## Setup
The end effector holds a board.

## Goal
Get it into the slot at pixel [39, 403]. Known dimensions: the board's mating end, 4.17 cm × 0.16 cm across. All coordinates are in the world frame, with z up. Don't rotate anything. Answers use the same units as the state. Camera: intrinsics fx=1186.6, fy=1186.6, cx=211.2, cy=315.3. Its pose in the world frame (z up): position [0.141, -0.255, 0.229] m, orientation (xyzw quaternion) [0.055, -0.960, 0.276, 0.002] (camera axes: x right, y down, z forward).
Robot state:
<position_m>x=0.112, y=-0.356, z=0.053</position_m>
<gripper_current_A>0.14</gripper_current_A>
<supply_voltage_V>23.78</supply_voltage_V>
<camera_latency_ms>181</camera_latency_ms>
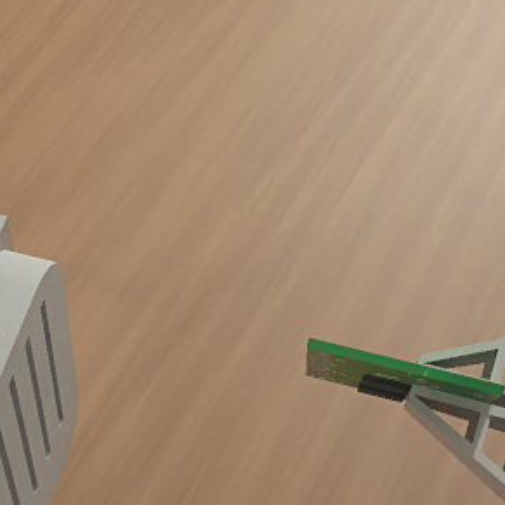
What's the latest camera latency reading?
181 ms

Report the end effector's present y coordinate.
-0.356
